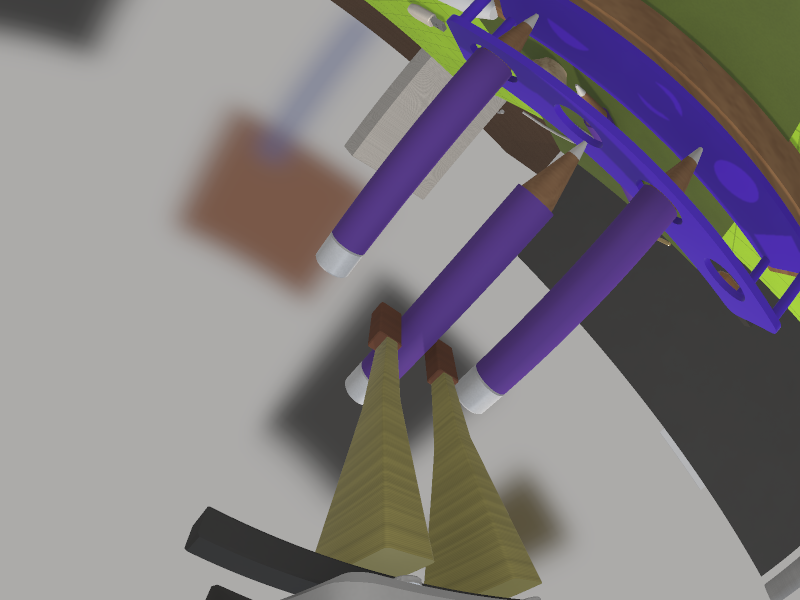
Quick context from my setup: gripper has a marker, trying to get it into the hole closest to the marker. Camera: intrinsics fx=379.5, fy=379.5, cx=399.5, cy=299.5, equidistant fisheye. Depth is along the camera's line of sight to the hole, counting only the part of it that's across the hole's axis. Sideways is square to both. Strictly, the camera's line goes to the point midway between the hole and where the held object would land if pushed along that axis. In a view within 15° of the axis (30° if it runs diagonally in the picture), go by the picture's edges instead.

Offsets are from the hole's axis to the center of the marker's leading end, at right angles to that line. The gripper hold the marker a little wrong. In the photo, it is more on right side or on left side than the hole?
Right side
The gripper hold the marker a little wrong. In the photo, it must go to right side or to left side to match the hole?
Left side
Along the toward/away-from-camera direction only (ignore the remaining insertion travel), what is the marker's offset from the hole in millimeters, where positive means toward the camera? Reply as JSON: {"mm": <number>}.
{"mm": 3.4}
